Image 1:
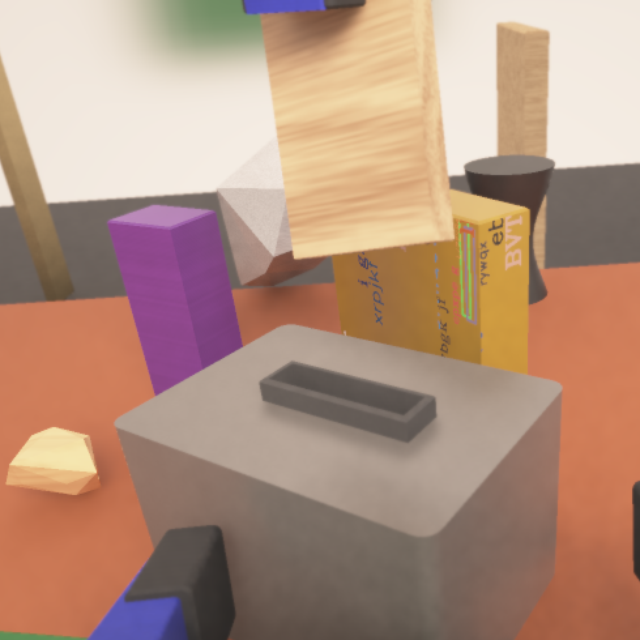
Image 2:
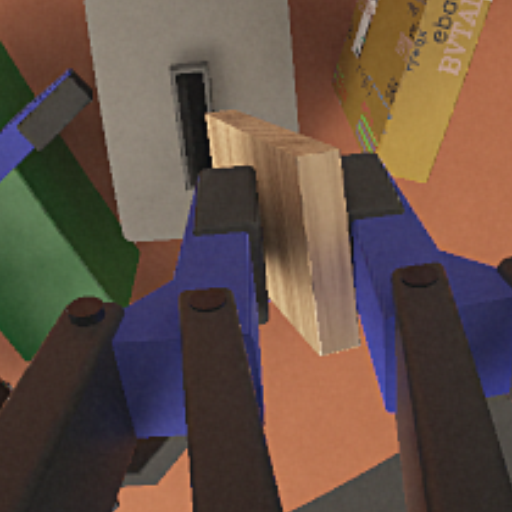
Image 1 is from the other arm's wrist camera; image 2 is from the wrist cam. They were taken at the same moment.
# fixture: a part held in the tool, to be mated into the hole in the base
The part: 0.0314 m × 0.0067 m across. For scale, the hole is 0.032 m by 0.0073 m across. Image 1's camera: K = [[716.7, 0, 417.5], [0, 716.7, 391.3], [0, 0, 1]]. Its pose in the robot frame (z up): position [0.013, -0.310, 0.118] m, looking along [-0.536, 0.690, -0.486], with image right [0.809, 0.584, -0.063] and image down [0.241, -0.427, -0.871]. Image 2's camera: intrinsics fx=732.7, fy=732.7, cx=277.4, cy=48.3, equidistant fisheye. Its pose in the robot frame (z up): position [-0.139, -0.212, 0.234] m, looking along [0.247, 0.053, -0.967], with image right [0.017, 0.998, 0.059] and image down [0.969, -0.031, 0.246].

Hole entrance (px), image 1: (343, 387)
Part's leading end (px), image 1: (370, 250)
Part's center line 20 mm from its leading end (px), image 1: (356, 134)
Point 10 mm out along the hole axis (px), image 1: (337, 339)
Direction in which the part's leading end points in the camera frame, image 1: [0.11, 0.98, 0.18]
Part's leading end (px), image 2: (228, 177)
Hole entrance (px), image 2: (196, 130)
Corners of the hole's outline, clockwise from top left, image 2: (174, 74), (202, 71), (216, 184), (190, 186)
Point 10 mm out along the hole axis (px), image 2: (194, 144)
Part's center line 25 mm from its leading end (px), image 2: (255, 198)
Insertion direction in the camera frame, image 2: [-0.06, -0.25, 0.97]
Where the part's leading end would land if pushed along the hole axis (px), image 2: (228, 139)
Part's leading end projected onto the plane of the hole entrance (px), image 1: (382, 372)
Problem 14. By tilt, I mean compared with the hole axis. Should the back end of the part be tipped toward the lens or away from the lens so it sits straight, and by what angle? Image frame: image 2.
Away from the lens, 14.9°
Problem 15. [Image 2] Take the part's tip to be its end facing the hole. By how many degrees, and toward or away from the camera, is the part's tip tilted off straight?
14.9 degrees, away from the camera.
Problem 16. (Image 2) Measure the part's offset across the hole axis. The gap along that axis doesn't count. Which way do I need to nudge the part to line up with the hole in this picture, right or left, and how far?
Left, 9 mm
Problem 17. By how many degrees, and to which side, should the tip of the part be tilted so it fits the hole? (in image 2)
11.7° to the right
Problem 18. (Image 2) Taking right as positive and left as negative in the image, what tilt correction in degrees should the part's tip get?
11.7°
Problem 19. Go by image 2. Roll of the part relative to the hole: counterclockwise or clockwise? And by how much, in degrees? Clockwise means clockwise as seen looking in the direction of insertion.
0.0°
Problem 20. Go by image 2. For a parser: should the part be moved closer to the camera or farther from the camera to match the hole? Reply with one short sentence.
It should be moved closer to the camera.
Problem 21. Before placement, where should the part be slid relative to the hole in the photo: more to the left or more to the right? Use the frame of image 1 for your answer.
It should be slid more to the left.
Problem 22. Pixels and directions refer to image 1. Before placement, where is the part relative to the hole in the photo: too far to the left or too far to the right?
It's too far to the right.
